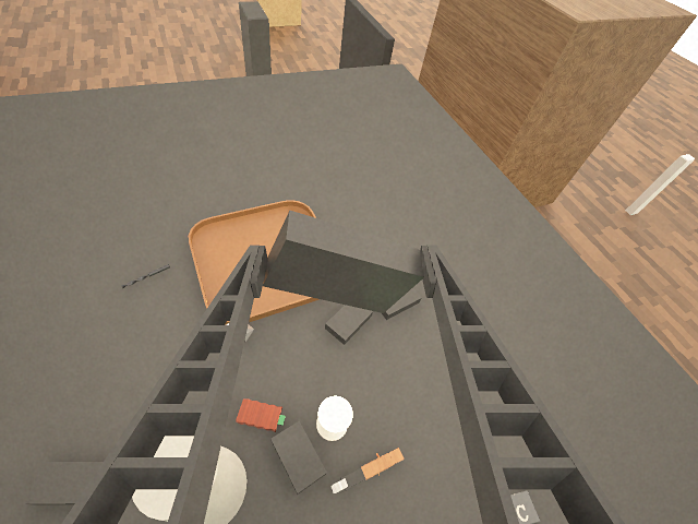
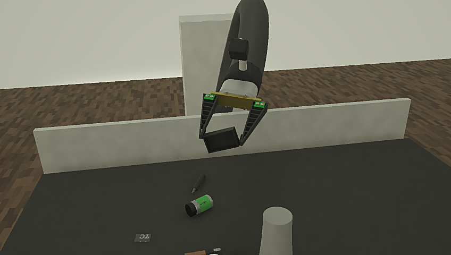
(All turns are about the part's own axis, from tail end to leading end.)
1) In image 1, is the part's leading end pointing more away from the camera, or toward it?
away
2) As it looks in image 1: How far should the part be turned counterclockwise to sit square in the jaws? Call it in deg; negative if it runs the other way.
24
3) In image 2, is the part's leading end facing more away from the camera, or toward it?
toward
